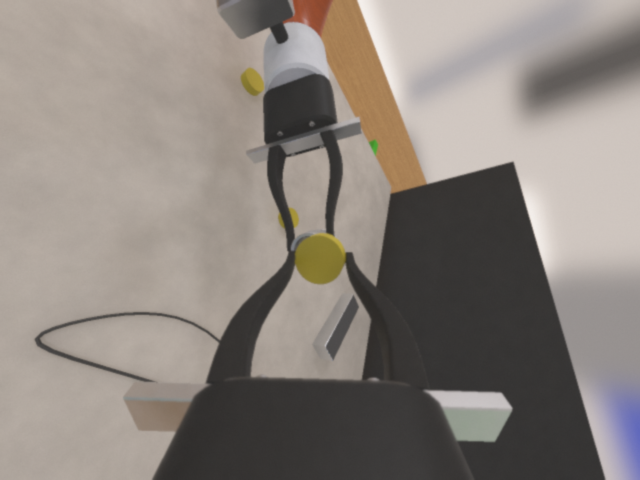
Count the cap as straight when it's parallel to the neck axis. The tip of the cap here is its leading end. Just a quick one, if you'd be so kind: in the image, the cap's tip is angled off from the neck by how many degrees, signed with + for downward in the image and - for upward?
-6°

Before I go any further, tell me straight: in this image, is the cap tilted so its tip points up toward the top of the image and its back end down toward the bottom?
Yes

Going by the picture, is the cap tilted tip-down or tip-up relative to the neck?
tip-up

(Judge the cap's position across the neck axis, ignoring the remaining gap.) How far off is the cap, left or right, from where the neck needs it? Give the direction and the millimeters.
13.1 mm right

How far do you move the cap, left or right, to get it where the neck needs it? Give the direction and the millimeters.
13.1 mm left

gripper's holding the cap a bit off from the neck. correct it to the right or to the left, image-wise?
to the left

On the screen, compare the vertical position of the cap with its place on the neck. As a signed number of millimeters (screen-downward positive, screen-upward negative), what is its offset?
+3.5 mm

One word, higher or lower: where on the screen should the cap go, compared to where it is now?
higher
